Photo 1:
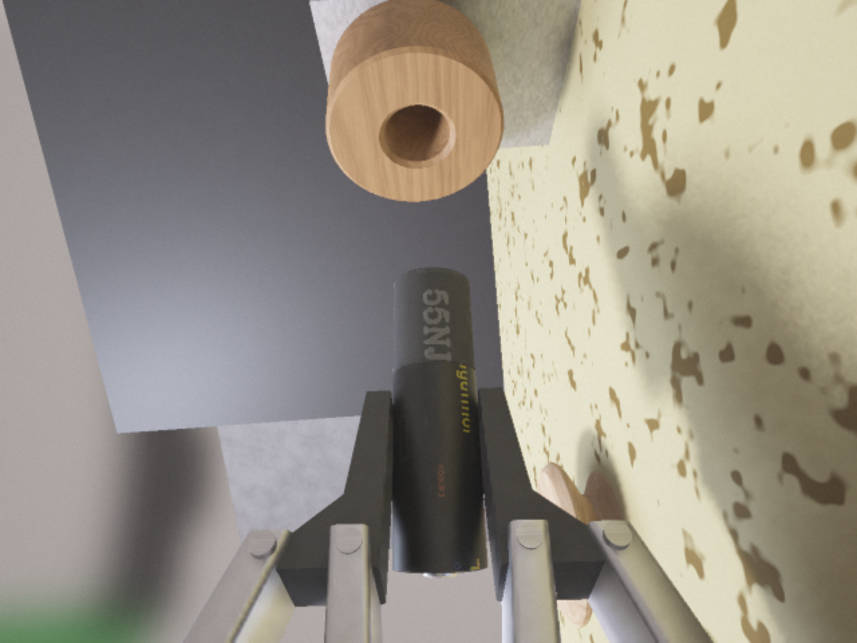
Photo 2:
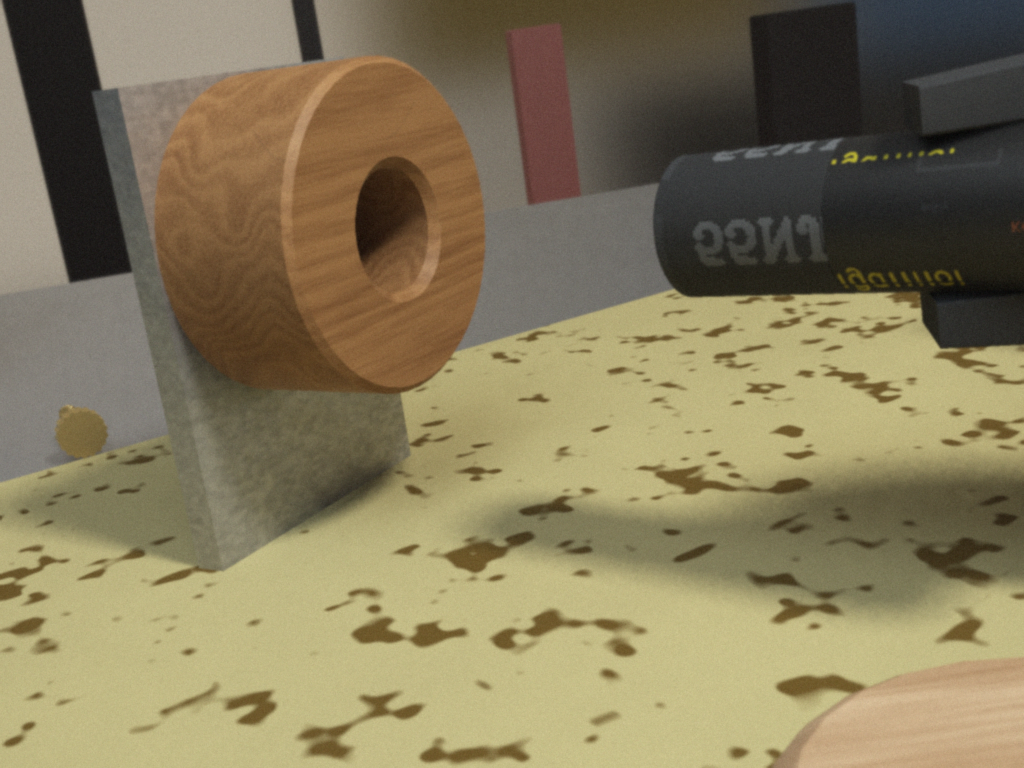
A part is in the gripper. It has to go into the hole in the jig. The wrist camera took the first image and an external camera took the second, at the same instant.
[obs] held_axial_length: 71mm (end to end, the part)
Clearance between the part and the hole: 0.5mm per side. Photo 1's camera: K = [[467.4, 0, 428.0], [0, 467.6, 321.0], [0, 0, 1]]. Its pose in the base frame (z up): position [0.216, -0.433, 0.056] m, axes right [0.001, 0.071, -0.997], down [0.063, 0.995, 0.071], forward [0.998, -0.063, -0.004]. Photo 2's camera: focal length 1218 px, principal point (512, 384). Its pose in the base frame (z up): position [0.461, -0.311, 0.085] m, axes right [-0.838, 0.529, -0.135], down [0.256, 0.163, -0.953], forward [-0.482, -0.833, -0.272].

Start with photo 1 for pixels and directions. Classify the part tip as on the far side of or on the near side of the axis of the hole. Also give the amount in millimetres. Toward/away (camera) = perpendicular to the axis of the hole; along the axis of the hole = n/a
Far side, 5 mm

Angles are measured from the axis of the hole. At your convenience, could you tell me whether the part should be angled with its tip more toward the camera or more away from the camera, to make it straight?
Away

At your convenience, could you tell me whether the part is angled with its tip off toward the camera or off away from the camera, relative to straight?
Toward

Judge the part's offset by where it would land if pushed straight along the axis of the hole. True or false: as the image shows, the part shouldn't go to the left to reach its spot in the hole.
False

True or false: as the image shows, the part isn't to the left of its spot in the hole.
True
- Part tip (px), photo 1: (431, 285)
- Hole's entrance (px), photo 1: (417, 138)
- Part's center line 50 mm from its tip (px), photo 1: (437, 473)
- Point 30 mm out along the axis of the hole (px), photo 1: (422, 203)
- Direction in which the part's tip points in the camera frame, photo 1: [-0.02, -0.92, 0.40]
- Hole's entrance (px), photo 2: (400, 229)
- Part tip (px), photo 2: (689, 226)
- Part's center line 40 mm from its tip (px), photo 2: (960, 209)
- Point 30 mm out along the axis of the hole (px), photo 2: (549, 222)
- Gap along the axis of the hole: 56 mm
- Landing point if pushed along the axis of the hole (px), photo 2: (384, 240)
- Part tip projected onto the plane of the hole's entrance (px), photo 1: (420, 150)

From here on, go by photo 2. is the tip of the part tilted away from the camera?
yes

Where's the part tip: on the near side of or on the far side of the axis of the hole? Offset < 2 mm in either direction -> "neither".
Near side

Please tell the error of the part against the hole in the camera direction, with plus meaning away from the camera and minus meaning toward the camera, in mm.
-5 mm
